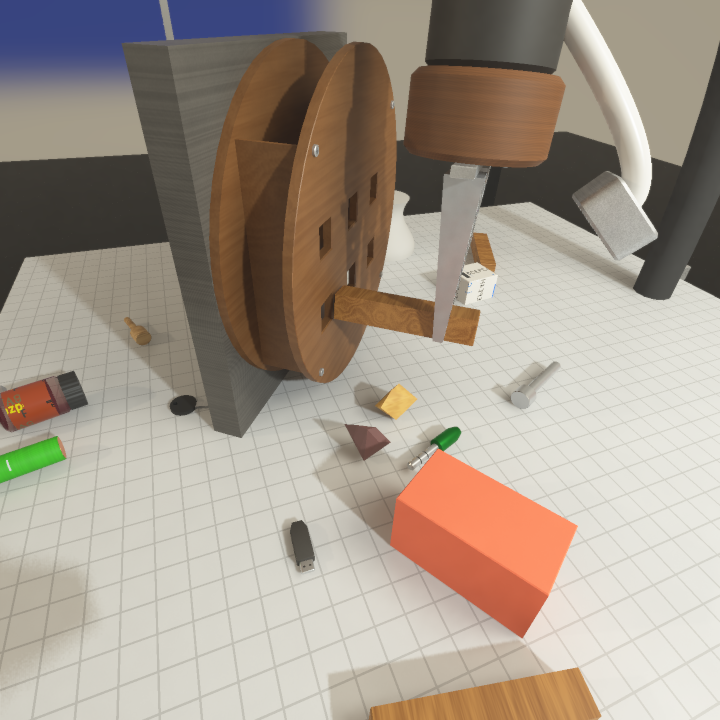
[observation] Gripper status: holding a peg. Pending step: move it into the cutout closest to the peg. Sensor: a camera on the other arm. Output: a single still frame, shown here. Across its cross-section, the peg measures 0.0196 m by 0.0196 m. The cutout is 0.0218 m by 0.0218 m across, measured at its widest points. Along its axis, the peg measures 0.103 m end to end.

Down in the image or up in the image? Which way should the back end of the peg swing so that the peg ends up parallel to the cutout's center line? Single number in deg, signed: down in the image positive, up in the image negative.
0

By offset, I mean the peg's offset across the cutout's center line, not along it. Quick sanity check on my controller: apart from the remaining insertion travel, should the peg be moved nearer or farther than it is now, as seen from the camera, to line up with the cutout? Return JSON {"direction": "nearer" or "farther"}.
{"direction": "nearer"}

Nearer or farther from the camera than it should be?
farther
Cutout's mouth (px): (327, 312)
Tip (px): (338, 301)
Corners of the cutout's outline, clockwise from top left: (332, 292), (332, 318), (322, 333), (321, 307)
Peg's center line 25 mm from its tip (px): (370, 307)
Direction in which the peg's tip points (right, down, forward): [-0.95, -0.21, 0.22]
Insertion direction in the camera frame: [-0.95, -0.21, 0.22]
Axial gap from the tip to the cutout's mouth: 1.9 mm
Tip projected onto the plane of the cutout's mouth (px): (335, 301)
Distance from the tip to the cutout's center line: 17.9 mm
